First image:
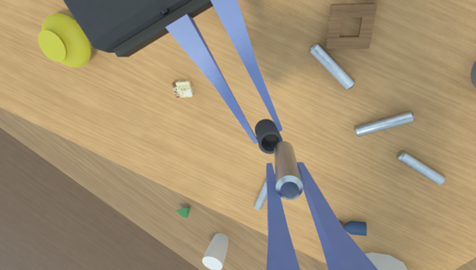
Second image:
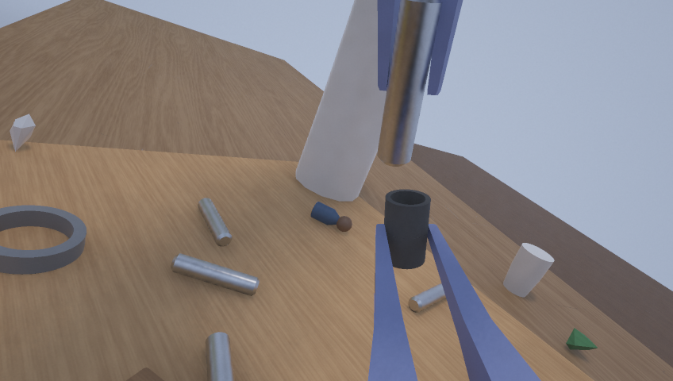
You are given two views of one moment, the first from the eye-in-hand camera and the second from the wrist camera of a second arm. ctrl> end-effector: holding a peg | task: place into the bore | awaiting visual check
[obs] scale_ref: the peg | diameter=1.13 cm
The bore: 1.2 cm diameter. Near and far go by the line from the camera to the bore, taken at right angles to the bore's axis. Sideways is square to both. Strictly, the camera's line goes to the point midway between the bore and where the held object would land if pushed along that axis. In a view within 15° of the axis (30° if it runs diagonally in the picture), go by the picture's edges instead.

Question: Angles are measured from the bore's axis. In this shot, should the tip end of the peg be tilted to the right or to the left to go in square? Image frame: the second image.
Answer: It should be tilted to the right.
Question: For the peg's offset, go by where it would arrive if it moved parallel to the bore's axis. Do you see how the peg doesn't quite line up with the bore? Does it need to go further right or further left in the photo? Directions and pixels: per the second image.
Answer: It needs to go further right.
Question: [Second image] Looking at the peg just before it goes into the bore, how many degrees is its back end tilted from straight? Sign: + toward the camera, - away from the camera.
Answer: +9°
